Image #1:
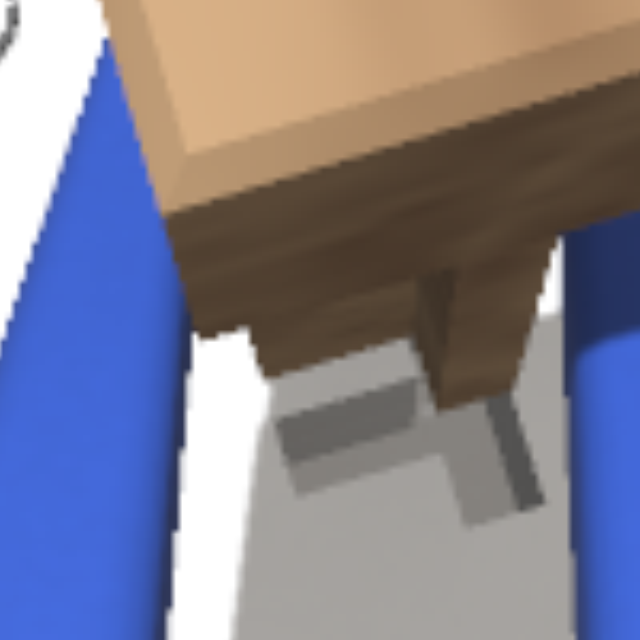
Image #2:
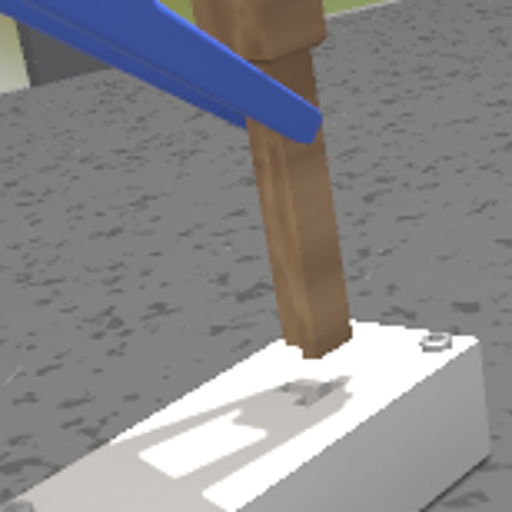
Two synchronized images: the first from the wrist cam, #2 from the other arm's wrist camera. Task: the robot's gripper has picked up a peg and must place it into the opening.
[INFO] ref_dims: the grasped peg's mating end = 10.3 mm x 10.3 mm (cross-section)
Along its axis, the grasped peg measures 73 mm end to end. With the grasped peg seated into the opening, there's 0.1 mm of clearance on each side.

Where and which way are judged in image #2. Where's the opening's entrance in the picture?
(304, 390)

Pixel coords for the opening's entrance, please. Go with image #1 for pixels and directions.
(397, 424)

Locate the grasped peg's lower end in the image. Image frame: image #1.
(364, 310)

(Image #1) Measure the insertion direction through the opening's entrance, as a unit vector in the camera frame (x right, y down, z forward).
[0.01, 0.29, 0.96]

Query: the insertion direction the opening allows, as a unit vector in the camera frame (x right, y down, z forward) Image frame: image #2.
[0.16, 0.89, 0.43]

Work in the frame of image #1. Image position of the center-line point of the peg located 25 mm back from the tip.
(364, 203)

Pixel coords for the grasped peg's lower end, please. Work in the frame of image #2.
(312, 346)

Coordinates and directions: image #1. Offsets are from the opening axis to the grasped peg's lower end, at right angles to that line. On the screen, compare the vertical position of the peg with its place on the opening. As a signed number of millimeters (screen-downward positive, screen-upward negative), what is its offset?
-4.1 mm

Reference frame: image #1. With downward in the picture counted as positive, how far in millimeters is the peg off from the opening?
-4.1 mm

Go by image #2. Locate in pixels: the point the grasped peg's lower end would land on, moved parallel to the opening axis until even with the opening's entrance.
(318, 380)

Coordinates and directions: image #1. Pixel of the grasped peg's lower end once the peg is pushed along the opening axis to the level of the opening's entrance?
(364, 333)

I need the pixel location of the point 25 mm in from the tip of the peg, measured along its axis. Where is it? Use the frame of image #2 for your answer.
(290, 208)

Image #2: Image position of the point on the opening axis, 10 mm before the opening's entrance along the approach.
(295, 337)

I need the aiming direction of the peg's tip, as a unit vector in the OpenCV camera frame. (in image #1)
[0.01, 0.29, 0.96]

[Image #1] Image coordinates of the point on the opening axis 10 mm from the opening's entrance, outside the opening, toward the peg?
(399, 394)

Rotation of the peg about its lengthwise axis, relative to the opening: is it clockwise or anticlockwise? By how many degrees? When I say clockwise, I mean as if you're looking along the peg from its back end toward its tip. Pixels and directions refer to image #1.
0°
